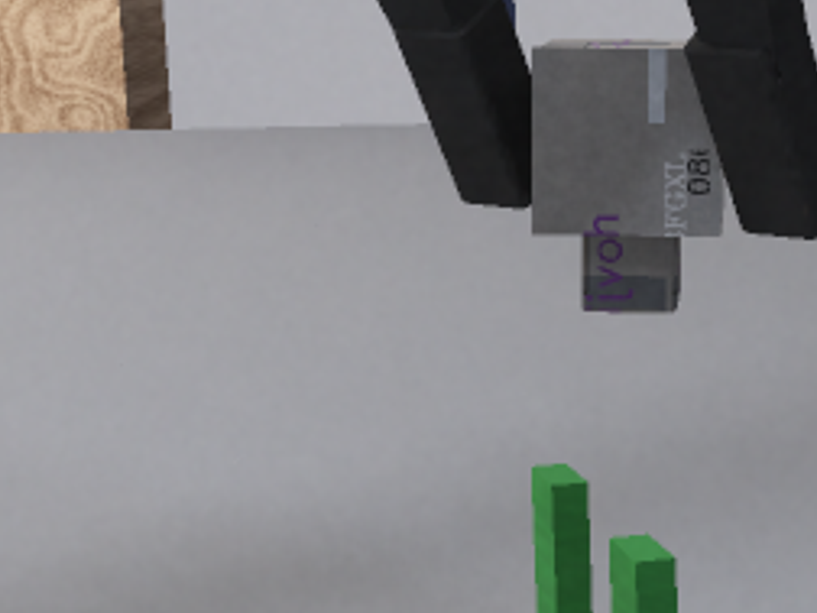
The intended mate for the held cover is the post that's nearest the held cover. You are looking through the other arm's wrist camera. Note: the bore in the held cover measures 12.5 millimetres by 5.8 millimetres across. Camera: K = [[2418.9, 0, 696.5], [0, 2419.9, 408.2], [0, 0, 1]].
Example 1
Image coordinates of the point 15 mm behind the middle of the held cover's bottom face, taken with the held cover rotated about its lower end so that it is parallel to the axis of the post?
[628, 172]

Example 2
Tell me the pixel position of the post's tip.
[641, 547]

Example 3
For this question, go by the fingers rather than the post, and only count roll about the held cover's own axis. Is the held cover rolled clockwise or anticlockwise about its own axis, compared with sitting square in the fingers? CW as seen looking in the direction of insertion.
Anticlockwise

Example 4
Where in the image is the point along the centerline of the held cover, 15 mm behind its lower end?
[633, 172]

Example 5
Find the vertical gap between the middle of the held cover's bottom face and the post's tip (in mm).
28

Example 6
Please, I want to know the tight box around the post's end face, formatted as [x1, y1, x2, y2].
[608, 533, 675, 562]

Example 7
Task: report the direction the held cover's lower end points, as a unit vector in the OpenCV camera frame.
[-0.01, 0.98, 0.18]

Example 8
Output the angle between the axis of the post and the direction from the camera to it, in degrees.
74.8

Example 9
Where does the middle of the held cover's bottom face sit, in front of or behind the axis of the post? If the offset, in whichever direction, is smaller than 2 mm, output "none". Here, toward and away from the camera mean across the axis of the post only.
Behind

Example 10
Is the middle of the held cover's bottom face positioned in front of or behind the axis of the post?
Behind

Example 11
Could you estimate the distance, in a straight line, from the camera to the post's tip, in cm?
28.3 cm

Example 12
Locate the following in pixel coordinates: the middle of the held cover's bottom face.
[632, 302]

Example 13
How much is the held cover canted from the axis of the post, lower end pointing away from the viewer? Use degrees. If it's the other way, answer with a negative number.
-1.5

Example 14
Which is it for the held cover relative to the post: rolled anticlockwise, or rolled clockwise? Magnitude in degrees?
18.6 degrees clockwise

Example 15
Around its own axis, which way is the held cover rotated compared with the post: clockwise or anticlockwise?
Clockwise

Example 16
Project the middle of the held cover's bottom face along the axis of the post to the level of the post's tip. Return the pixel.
[640, 539]
